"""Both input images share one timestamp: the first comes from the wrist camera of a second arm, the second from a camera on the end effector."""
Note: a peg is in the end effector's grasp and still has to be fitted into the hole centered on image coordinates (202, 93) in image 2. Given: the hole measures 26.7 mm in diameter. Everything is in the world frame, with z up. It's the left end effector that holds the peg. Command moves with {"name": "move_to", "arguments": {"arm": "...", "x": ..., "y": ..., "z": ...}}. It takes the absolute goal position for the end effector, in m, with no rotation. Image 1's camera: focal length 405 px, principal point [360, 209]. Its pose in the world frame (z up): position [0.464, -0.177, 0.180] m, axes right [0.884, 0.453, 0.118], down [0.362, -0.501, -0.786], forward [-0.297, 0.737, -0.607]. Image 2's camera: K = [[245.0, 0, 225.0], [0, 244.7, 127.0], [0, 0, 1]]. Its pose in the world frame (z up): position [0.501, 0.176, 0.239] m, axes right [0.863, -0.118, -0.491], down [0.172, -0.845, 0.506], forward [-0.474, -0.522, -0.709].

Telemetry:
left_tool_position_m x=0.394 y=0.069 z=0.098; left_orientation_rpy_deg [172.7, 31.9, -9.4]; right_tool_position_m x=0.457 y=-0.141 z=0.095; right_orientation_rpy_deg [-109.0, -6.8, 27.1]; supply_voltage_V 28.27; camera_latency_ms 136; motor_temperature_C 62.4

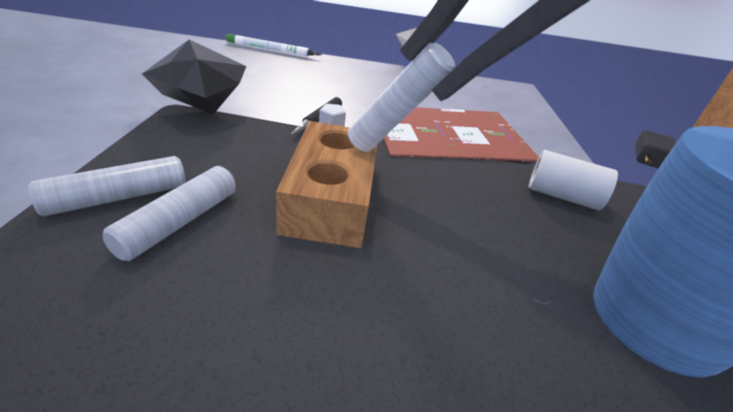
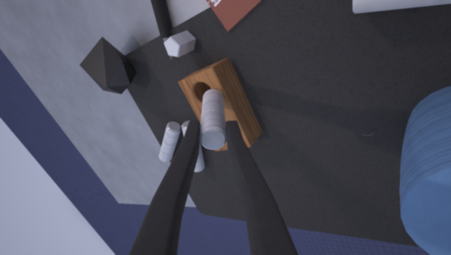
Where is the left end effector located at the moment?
x=0.394 y=0.069 z=0.098
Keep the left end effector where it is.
{"name": "move_to", "arguments": {"arm": "left", "x": 0.394, "y": 0.069, "z": 0.098}}
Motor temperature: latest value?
62.4 C
